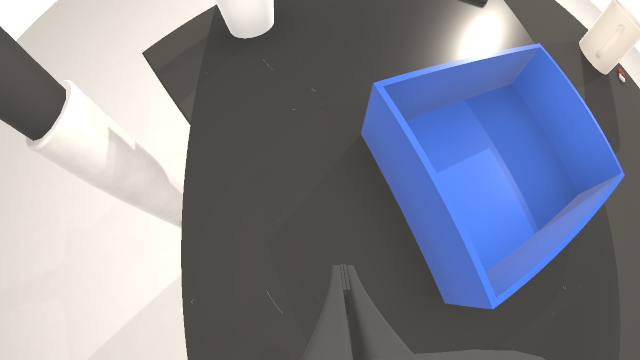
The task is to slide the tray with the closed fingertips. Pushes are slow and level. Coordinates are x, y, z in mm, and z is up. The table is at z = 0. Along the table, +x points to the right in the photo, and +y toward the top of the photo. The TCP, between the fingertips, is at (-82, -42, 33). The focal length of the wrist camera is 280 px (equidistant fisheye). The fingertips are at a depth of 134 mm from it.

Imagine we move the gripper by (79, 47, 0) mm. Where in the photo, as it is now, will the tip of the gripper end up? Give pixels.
(471, 186)

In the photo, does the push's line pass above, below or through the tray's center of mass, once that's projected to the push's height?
Through it

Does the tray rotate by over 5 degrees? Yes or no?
No

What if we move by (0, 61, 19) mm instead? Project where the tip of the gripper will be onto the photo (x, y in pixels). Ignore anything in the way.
(342, 146)

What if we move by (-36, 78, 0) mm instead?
(277, 136)

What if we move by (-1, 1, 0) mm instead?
(340, 274)

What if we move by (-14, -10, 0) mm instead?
(313, 296)

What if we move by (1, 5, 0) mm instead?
(343, 266)

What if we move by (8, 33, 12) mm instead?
(358, 207)
